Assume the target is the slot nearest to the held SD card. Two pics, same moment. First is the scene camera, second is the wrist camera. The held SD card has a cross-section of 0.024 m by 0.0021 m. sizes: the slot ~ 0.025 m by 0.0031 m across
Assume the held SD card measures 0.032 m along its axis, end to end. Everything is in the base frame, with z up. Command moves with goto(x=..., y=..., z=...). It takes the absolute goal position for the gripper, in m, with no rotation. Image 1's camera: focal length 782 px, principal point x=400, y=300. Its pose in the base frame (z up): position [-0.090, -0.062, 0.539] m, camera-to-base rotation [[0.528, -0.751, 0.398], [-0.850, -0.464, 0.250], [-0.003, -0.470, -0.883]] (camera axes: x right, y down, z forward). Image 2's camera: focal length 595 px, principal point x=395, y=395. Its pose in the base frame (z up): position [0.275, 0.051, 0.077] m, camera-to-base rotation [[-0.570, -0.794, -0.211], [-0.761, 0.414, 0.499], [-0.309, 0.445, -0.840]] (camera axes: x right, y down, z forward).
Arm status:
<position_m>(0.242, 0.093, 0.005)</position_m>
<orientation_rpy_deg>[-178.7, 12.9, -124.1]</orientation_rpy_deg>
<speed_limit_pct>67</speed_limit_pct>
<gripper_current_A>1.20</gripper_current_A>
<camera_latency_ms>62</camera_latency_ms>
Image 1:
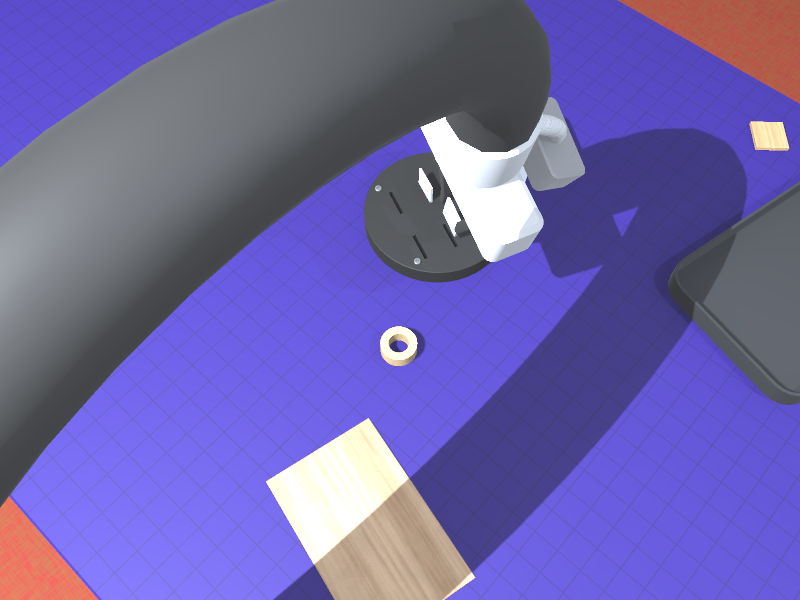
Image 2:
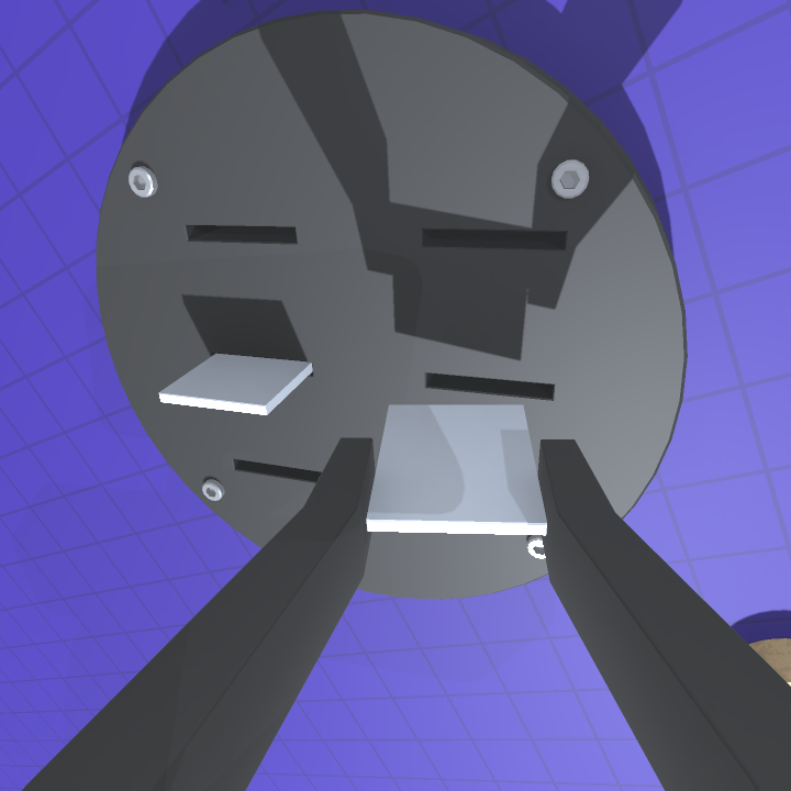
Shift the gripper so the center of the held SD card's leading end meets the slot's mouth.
goto(x=0.240, y=0.090, z=-0.007)

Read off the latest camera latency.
62 ms
